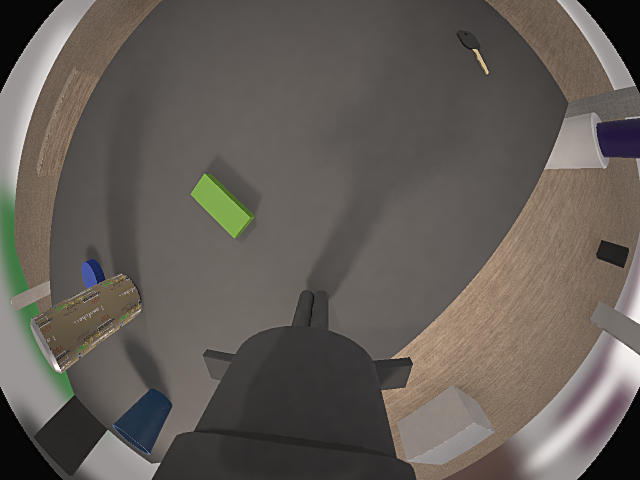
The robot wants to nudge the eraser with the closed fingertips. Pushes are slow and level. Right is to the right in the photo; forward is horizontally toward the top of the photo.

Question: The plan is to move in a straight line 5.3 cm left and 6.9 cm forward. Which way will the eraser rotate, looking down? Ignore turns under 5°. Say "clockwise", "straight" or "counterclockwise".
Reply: counterclockwise
